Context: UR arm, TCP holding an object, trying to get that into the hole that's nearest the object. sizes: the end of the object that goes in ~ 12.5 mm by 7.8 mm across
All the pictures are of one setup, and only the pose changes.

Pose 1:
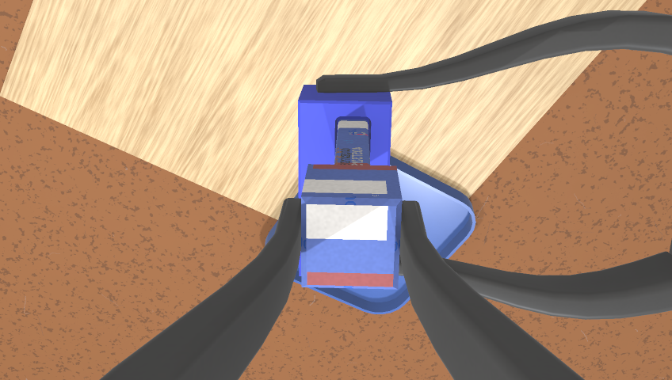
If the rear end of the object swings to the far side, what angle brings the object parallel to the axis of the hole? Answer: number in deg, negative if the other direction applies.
0

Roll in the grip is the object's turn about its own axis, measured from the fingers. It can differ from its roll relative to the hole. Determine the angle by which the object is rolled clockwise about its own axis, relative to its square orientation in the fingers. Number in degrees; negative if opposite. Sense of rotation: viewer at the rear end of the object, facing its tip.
0
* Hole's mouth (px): [352, 142]
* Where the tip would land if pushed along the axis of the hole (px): [352, 142]
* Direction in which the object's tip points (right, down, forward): [0.03, -0.33, 0.94]

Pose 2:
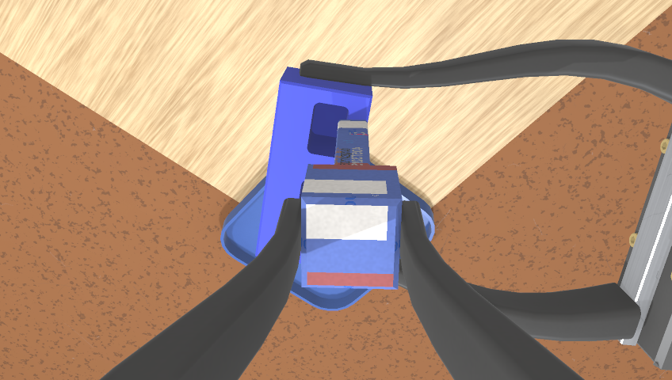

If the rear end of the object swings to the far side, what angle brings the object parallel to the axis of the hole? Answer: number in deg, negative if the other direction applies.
0

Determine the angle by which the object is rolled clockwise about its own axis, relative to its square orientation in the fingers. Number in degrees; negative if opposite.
0
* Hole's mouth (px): [327, 130]
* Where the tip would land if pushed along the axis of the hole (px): [352, 141]
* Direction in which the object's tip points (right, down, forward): [0.03, -0.33, 0.94]

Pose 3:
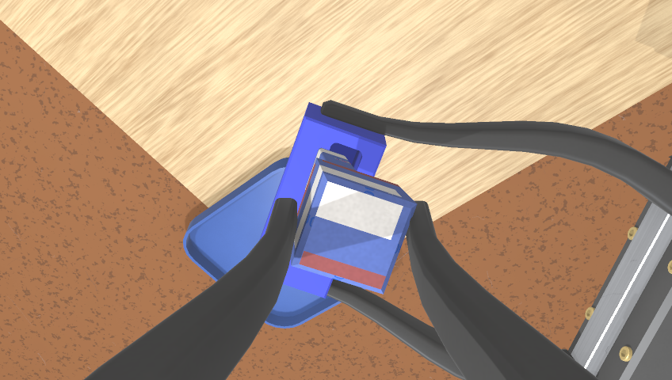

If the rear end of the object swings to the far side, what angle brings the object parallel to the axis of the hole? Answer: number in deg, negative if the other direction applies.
7

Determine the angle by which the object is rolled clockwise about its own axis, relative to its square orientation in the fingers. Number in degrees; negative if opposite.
18
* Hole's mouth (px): [339, 169]
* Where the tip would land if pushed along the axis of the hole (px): [326, 161]
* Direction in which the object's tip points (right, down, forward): [-0.09, -0.19, 0.98]

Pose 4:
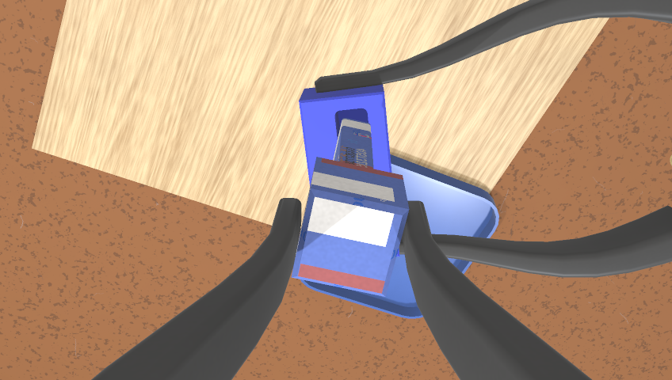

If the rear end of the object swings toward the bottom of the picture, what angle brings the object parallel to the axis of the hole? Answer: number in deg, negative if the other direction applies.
-2

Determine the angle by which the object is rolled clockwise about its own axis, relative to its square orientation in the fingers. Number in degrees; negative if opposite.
11
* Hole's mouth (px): [353, 133]
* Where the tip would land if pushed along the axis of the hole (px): [352, 128]
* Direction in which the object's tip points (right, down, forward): [0.03, -0.33, 0.94]

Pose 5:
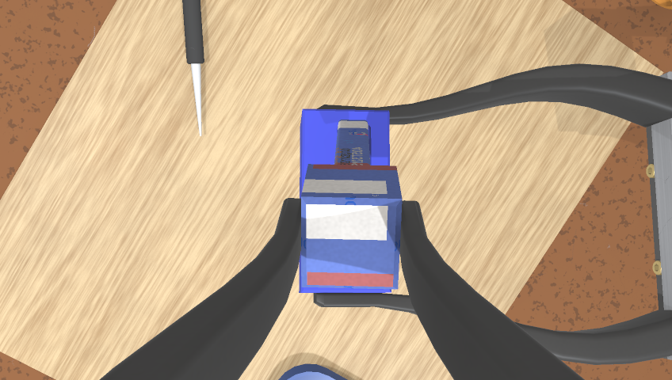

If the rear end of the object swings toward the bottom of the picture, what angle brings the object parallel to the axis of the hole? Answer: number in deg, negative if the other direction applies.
-28

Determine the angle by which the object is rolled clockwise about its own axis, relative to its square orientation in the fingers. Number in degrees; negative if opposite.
0
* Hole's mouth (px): [354, 147]
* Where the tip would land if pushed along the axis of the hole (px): [349, 150]
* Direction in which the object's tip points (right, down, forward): [0.03, -0.33, 0.94]

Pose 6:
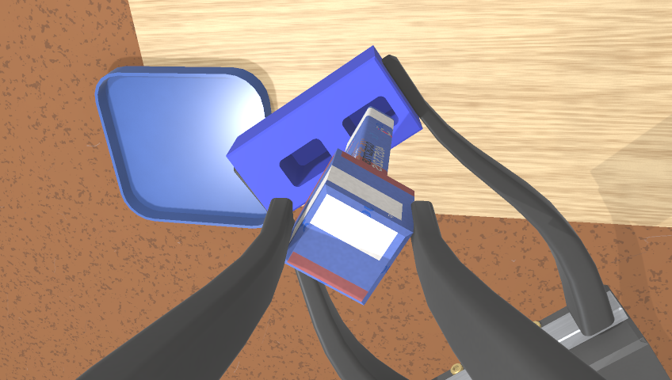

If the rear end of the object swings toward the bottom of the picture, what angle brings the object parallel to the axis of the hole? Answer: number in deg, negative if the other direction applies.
-3

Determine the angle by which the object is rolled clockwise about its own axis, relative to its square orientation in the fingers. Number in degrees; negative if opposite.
28
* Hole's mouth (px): [370, 121]
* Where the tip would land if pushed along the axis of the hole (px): [369, 120]
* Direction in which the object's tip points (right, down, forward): [0.11, -0.38, 0.92]

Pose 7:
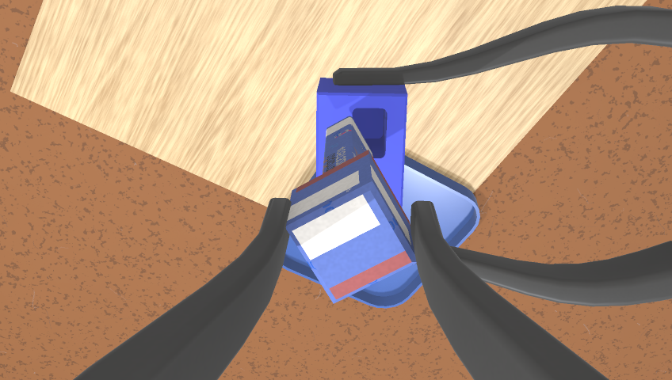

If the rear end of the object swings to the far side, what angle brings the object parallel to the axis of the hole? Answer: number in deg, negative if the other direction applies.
0

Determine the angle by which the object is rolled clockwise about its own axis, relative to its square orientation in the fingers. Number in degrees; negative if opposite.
-30
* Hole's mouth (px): [369, 133]
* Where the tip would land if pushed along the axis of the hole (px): [349, 134]
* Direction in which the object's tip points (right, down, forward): [0.01, -0.34, 0.94]
